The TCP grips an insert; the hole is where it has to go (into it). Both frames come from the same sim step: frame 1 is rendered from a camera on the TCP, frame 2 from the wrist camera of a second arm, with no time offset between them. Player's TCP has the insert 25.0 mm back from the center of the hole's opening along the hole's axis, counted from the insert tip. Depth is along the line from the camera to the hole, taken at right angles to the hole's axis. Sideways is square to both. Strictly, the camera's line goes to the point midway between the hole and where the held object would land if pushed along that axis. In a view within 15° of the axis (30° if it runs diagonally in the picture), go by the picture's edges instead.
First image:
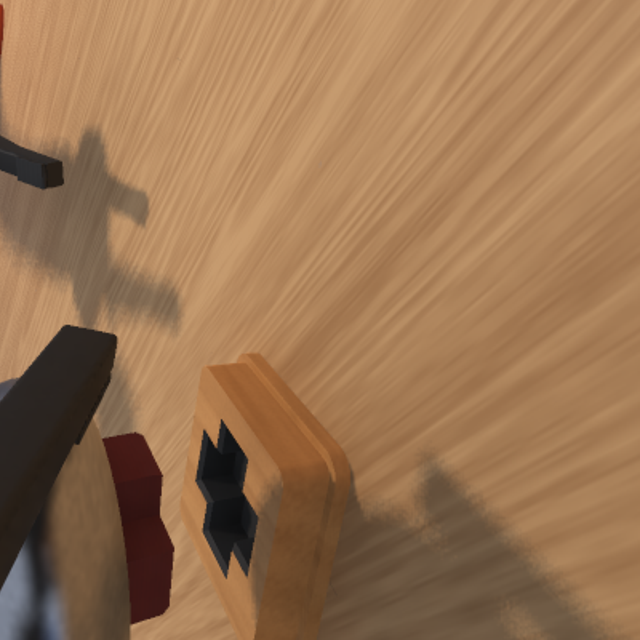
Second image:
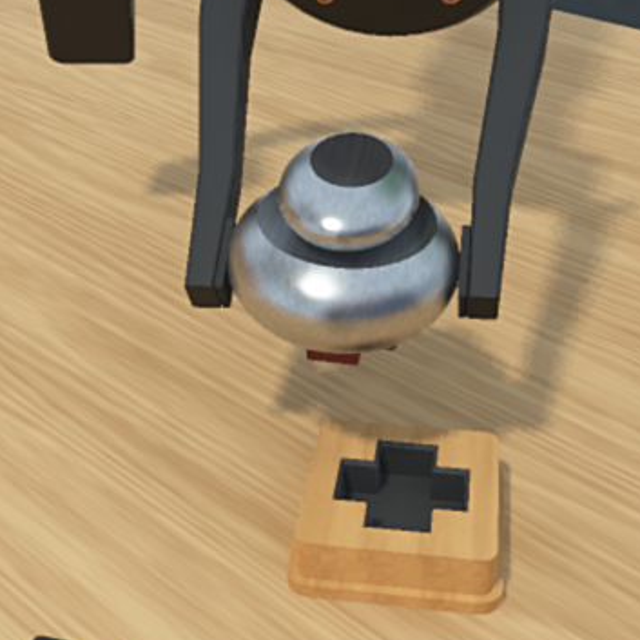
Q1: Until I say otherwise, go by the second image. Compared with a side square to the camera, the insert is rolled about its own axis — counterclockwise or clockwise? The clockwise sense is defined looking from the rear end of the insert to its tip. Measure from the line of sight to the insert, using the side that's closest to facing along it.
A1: clockwise
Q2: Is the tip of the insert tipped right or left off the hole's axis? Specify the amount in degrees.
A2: 3° left
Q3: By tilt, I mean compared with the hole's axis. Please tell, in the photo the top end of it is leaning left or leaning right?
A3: right
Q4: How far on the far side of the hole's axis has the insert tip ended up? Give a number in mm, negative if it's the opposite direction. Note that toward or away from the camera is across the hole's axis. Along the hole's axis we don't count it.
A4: 21.2
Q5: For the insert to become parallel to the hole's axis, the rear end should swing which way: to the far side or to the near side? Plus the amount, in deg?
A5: 0°
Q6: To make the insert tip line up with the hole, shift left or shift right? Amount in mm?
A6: 14.6 mm right
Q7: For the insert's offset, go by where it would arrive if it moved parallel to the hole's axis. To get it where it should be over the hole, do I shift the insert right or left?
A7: right
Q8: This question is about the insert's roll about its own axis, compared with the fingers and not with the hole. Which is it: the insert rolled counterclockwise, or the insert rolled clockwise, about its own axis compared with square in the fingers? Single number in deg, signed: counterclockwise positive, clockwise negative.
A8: 1
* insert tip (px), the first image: (147, 520)
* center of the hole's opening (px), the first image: (223, 497)
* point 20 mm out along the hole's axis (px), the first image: (132, 515)
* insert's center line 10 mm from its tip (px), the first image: (86, 535)
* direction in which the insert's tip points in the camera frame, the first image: [0.90, 0.00, 0.45]
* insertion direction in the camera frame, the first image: [0.89, 0.05, 0.46]
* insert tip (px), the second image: (339, 331)
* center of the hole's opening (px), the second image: (402, 484)
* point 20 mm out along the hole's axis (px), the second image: (406, 409)
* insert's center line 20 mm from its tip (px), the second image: (345, 251)
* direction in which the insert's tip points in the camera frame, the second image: [-0.06, 0.82, 0.56]
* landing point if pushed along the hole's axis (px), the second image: (338, 421)
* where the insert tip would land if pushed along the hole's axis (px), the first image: (279, 493)
